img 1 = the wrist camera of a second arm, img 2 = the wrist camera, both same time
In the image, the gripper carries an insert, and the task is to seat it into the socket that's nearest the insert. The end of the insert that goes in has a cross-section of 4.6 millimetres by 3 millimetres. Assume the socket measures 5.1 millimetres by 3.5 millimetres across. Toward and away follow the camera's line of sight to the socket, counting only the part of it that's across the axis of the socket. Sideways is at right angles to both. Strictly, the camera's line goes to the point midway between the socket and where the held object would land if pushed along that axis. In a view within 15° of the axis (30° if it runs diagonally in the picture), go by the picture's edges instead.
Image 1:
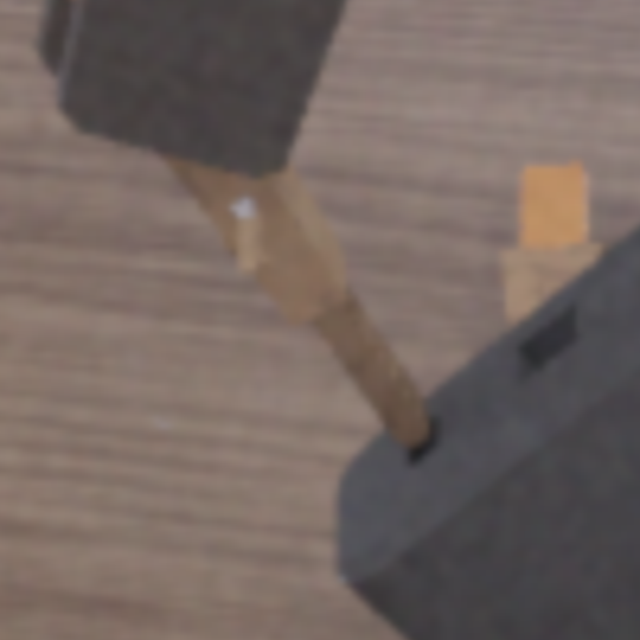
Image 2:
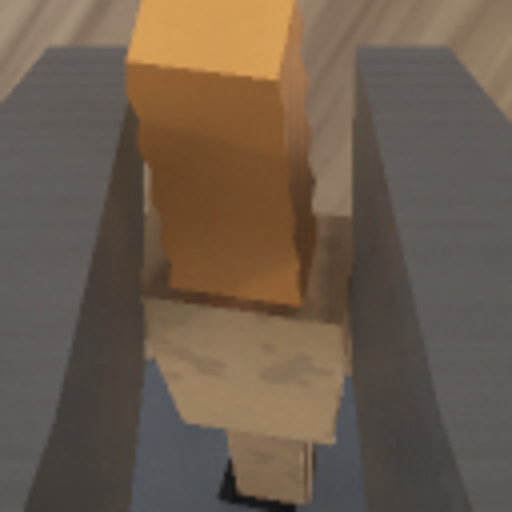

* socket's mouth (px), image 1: [422, 442]
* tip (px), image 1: [418, 432]
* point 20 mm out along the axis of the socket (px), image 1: [247, 275]
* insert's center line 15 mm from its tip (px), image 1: [319, 288]
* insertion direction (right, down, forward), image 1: [0.62, 0.59, 0.51]
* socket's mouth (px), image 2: [261, 485]
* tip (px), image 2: [278, 485]
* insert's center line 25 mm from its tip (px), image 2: [254, 324]
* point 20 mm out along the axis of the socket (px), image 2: [258, 302]
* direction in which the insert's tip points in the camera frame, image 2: [0.06, 0.51, 0.86]
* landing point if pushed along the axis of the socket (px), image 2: [278, 488]
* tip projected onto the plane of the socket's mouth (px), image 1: [422, 435]

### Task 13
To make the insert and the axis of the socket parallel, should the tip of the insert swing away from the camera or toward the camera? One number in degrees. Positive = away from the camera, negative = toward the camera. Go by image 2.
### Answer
-11

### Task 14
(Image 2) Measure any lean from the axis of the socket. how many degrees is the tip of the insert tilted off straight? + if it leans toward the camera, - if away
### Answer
-11°

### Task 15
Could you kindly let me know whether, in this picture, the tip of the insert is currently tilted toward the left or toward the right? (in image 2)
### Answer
The tip is tilted toward the right.

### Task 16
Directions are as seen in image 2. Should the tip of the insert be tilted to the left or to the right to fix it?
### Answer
The tip should be tilted to the left.

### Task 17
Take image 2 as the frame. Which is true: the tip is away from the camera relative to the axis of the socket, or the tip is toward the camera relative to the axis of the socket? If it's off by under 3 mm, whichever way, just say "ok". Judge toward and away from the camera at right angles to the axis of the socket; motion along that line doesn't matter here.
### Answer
ok

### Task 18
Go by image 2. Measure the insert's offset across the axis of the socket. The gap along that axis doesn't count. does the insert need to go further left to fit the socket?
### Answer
yes

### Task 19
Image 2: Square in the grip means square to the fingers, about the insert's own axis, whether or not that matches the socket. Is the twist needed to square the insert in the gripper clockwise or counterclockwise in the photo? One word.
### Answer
counterclockwise

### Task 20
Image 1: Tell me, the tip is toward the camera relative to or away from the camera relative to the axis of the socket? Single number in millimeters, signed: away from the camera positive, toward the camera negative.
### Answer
+1

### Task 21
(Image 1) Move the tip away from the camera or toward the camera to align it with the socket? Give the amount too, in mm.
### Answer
1 mm toward
